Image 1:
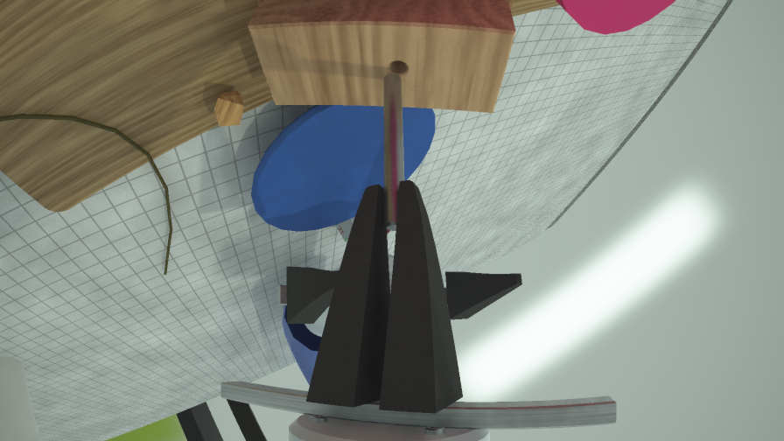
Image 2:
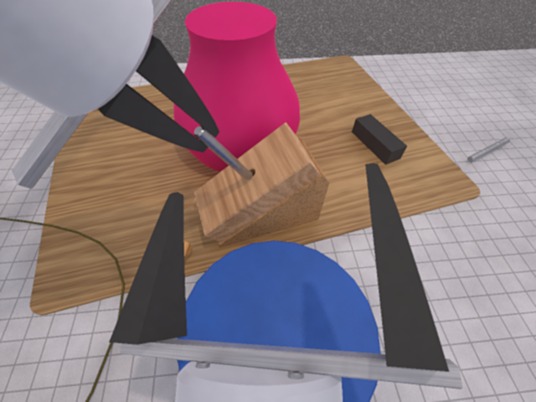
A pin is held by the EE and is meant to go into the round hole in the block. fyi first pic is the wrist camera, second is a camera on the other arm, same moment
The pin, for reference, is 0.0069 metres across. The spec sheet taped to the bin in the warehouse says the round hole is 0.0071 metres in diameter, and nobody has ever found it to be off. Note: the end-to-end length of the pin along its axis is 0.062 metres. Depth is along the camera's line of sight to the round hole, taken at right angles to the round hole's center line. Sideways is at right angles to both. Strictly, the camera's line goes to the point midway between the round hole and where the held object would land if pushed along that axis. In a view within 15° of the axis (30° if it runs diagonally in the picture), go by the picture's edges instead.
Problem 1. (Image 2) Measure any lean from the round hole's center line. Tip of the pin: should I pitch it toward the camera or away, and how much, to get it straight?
Toward, 5°
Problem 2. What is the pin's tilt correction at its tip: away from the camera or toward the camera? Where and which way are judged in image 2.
The tip needs 5° toward the camera.
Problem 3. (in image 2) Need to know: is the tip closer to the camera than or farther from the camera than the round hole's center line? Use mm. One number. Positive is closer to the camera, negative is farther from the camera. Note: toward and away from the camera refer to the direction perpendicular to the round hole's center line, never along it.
3
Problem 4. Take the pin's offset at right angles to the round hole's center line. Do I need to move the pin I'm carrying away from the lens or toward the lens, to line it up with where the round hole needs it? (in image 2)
I need to move it away from the lens.
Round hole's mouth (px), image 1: [398, 68]
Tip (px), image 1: [392, 78]
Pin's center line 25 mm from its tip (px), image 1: [393, 130]
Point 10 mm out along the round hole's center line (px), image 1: [396, 86]
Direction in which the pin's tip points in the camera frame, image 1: [-0.01, -0.93, 0.37]
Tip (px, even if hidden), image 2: [248, 176]
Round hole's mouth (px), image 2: [251, 172]
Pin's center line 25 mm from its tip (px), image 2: [231, 160]
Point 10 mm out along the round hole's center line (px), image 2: [243, 166]
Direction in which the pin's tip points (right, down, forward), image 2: [0.43, 0.34, 0.83]
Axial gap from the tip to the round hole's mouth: 2 mm
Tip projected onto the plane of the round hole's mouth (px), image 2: [250, 177]
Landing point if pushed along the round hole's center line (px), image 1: [392, 74]
